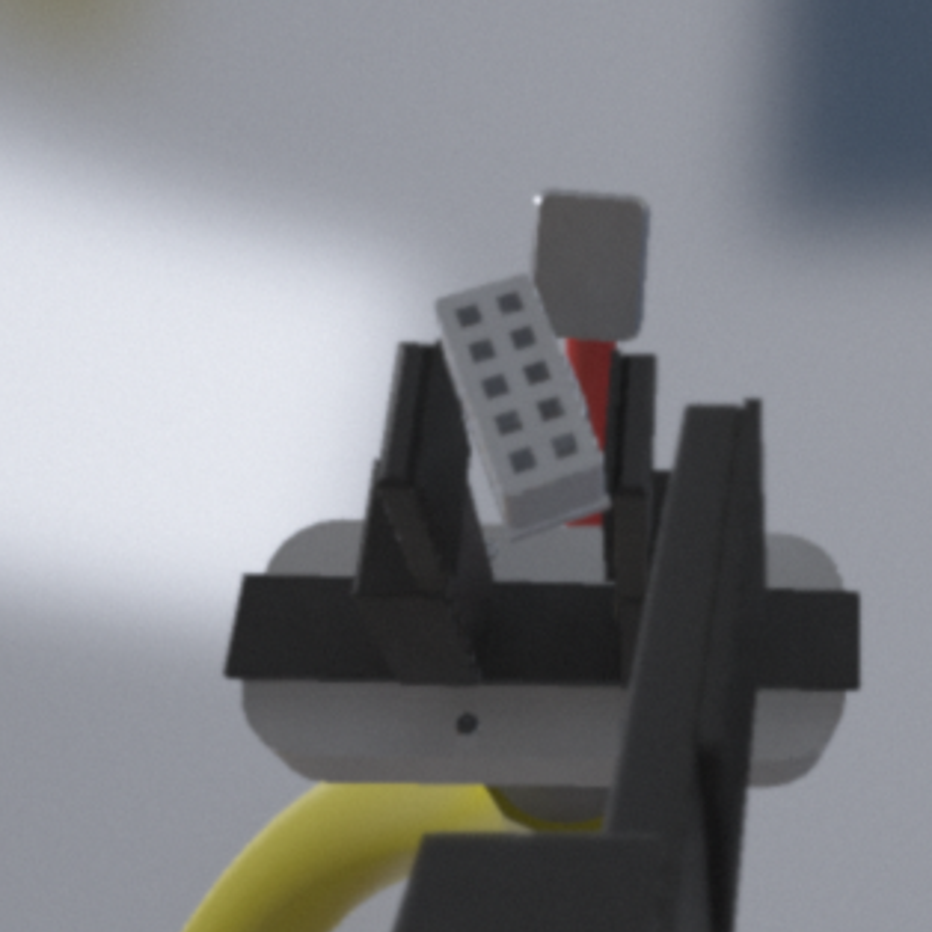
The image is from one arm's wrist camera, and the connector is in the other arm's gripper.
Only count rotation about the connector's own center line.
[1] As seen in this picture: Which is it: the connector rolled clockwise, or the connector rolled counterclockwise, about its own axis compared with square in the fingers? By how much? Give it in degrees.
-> 24° counterclockwise
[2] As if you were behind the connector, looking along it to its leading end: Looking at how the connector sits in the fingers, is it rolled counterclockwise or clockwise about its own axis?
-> clockwise
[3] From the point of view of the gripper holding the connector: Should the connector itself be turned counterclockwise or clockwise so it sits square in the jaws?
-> counterclockwise
